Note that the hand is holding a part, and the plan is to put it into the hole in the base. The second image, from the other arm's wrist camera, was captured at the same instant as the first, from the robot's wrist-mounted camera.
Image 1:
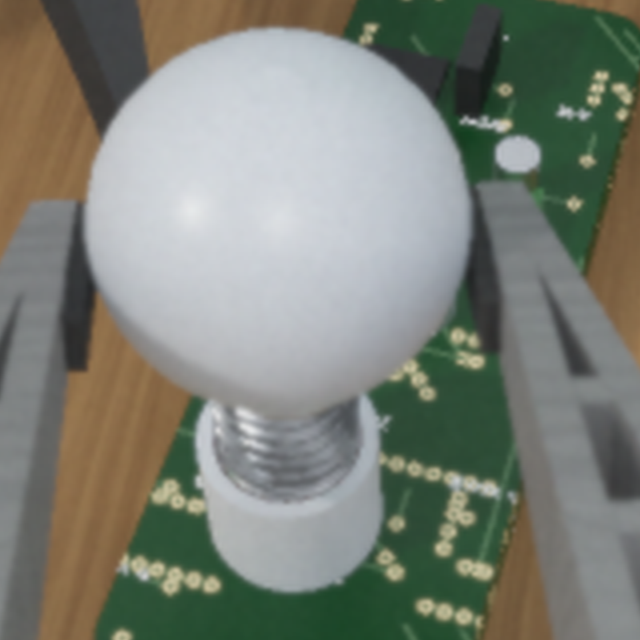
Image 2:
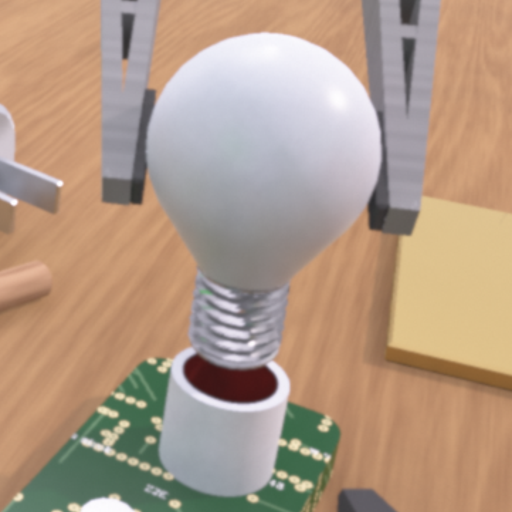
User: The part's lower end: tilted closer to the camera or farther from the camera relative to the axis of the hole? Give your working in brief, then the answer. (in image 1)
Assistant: Lower end at [287, 442]
30 mm back along its center line: [277, 198]
If it were straight, that would be at [263, 219]
The difference has a component of 20.8 px farther from the camera
At about 11.5 px/mm, that's 20.8 / 11.5 = 1.8 mm
Its top leans asin(1.8 / 30) = 3° that way, so its lower end points closer to the camera
Answer: Closer
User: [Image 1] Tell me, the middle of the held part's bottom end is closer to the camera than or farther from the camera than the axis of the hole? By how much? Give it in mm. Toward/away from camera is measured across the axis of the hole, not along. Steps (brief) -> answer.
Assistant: Image 1: lower end at [287, 442], hole at [287, 435]
Image 2: lower end at [233, 343], hole at [230, 375]
Let g be the gap along the axis, d the offset away from image 1's camera, and s the offset to the right in image 1
s ≈ -0.1 mm
In image 1 it looks -0.5 mm out along the axis: 0.51 g + 0.86 d = -0.5
In image 2 it looks 4.1 mm out along the axis: 0.85 g - 0.53 d - 0.08 s = 4.1
Solving: g = 3.2 mm, d = -2.5 mm
Answer: Closer, 2.5 mm
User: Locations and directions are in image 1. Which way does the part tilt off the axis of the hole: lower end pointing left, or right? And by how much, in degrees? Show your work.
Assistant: Lower end at [287, 442]
30 mm back along its center line: [277, 198]
If it were straight, that would be at [263, 219]
The difference has a component of 15.9 px right
At about 14.44 px/mm, that's 15.9 / 14.44 = 1.1 mm
Its top leans asin(1.1 / 30) = 2° that way, so its lower end points left
Answer: Left, 2°
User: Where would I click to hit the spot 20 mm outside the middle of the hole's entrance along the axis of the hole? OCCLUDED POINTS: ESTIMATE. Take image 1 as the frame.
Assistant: [273, 298]
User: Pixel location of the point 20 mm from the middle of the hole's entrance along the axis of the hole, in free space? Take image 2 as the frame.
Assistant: [255, 236]
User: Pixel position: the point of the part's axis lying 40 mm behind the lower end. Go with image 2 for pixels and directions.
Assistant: [275, 50]
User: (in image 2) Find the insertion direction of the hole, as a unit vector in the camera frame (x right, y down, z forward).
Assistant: [-0.08, 0.91, 0.40]
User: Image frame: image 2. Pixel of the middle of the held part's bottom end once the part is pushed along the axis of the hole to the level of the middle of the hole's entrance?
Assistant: [229, 365]
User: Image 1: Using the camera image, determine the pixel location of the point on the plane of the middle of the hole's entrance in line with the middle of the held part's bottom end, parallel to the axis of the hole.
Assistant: [289, 462]
